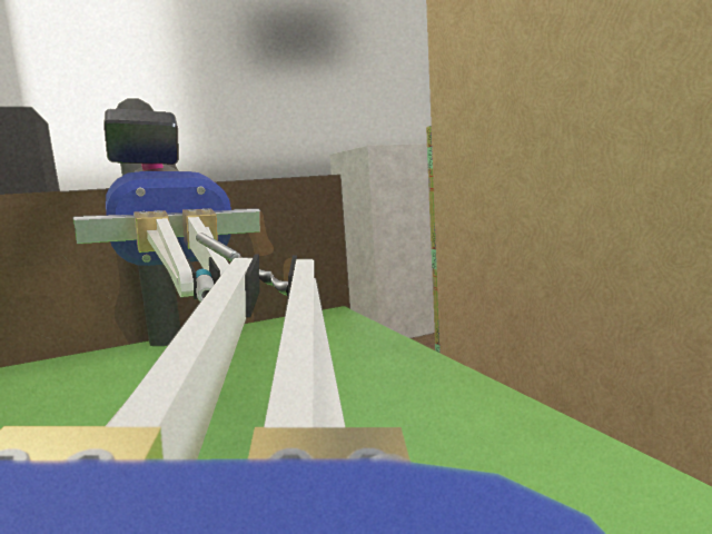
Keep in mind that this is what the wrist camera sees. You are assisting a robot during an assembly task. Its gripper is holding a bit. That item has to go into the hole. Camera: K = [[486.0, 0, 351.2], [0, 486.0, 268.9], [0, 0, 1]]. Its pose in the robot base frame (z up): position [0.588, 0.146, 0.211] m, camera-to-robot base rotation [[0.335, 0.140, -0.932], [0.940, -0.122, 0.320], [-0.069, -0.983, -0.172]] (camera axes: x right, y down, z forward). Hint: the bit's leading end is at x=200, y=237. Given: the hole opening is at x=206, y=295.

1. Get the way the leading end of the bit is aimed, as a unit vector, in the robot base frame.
[-0.91, -0.36, 0.23]

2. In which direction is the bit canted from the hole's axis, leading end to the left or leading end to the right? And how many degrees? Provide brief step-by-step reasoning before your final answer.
Leading end at x=200, y=237
50 mm back along its center line: x=277, y=283
If it were straight, that would be at x=212, y=286
The difference has a component of 65.2 px to the right
At about 3.73 px/mm, that's 65.2 / 3.73 = 17.5 mm
Its back end leans asin(17.5 / 50) = 20° that way, so its leading end points to the left
Answer: 20° left

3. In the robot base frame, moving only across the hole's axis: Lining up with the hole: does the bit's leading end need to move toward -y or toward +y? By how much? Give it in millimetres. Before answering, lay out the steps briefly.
Move to the right ≈ -2.4 mm, along [0.02, 0.99, 0.10]
Move further from the camera ≈ 29.2 mm, along [-0.18, 0.10, -0.98]
y: -2.4 × 0.99 + 29.2 × 0.1 = 0.5 mm
Answer: 0.5 mm +y

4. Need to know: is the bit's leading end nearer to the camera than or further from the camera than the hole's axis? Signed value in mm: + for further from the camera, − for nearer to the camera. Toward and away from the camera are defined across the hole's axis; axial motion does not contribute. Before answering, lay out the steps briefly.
Leading end at x=200, y=237, hole at x=206, y=295
Gap along the axis ≈ 17.3 mm
Pushed straight in, it lands at x=197, y=225
Its miss has a component of 70.4 px nearer to the camera
Scale that way ≈ 2.41 px/mm
Offset = 70.4 / 2.41 = 29.2 mm
Answer: -29.2

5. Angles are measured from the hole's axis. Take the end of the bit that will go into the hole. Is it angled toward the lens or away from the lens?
Toward the lens

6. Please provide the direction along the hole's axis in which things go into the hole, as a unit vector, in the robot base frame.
[-0.98, 0.00, 0.18]
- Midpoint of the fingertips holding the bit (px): x=276, y=273
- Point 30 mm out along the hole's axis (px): x=213, y=326
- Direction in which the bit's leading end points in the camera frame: [-0.65, -0.31, 0.69]
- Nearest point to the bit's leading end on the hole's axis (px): x=210, y=312
